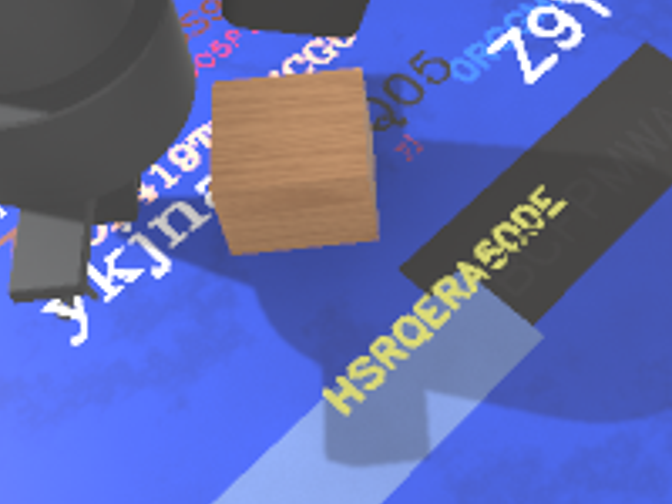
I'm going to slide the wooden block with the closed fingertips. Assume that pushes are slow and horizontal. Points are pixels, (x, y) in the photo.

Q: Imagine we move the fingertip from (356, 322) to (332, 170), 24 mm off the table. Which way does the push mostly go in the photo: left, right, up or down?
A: up

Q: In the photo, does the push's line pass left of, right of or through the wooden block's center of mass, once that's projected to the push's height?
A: Right of it

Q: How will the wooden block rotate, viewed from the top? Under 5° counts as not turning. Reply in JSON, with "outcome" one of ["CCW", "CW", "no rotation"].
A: {"outcome": "CCW"}
